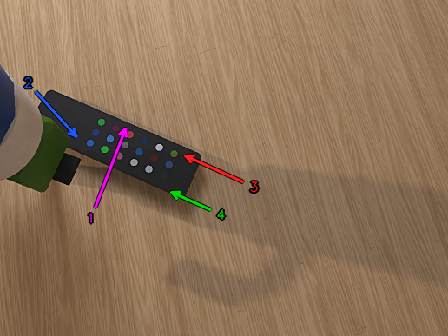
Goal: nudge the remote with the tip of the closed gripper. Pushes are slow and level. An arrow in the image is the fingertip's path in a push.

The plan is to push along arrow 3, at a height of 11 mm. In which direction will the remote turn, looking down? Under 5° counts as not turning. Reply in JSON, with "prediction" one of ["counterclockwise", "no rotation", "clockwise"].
{"prediction": "no rotation"}
